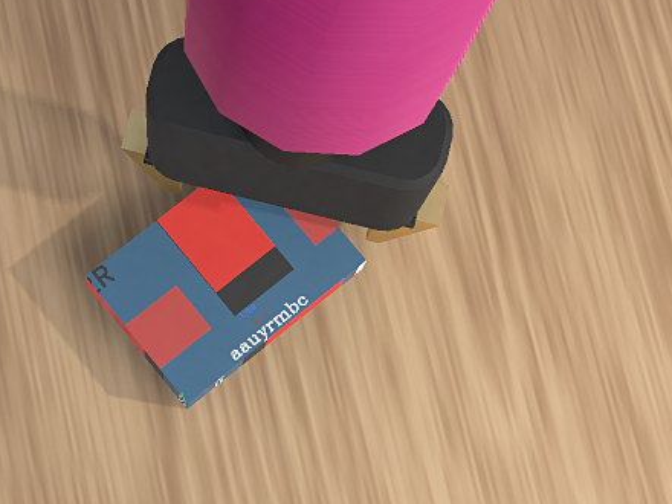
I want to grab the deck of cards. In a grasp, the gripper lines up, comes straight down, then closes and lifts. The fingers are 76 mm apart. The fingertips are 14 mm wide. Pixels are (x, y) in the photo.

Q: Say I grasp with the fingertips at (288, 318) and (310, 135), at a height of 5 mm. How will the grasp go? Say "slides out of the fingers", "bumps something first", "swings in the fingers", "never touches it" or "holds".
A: bumps something first
